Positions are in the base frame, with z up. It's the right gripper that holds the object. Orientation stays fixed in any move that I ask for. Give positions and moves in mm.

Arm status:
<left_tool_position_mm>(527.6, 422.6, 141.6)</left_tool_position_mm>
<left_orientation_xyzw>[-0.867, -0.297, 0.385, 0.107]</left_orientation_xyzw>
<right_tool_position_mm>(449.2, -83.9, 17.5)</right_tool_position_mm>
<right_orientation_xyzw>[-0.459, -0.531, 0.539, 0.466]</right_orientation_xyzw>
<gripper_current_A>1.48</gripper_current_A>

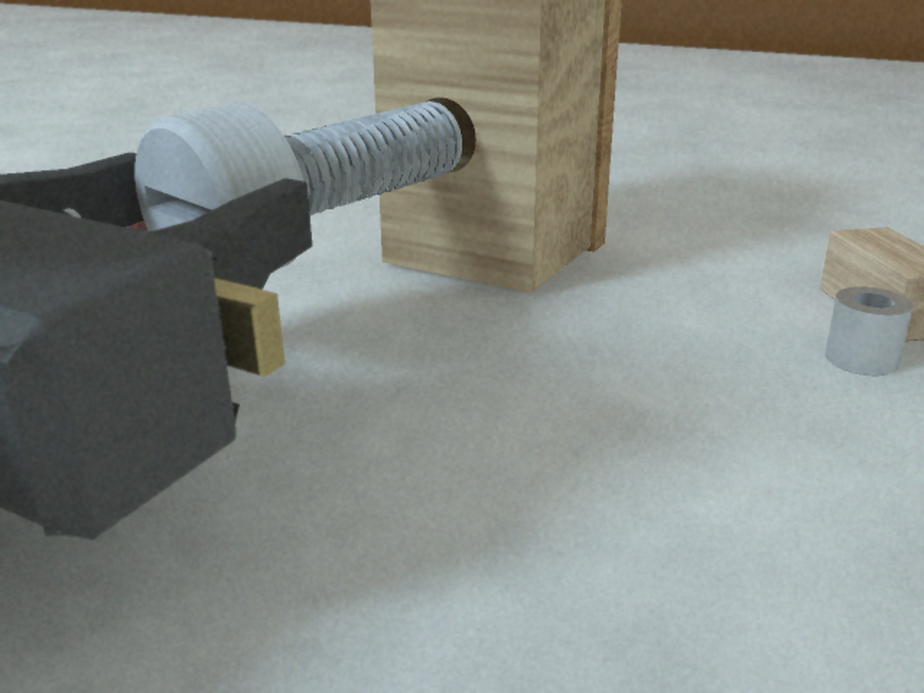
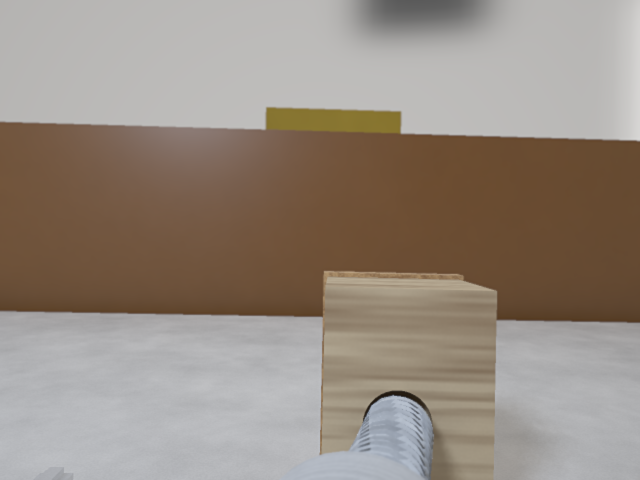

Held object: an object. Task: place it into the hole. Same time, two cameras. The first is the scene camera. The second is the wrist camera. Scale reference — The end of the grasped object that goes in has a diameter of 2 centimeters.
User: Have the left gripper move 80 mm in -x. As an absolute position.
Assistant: (447.6, 422.6, 141.6)
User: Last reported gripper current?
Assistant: 1.48 A
